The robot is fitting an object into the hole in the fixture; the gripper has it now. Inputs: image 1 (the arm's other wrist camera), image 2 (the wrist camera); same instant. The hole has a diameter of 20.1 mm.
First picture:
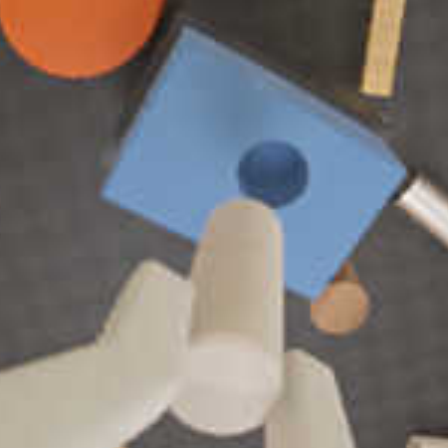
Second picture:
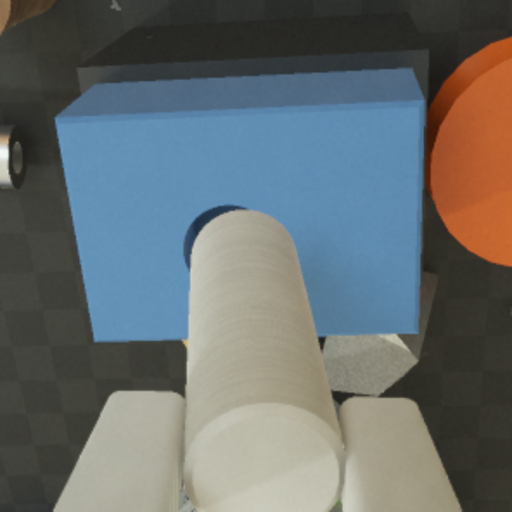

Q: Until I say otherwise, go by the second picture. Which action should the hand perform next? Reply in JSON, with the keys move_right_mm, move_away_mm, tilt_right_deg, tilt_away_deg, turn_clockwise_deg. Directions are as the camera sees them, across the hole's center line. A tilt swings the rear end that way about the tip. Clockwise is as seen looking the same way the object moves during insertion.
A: {"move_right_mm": -2.7, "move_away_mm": 10.4, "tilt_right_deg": -7, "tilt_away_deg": 2, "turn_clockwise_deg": 0}
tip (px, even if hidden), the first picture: (243, 234)
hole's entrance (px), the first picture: (273, 175)
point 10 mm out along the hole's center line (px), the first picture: (276, 188)
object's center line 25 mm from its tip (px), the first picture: (236, 276)
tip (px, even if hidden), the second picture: (244, 259)
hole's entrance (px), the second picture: (231, 252)
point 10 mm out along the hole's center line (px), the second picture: (225, 270)
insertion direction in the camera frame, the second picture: [0.06, -0.51, 0.86]
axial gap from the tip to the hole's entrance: 28.1 mm
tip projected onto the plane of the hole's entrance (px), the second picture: (256, 208)
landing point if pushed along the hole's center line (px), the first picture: (237, 192)
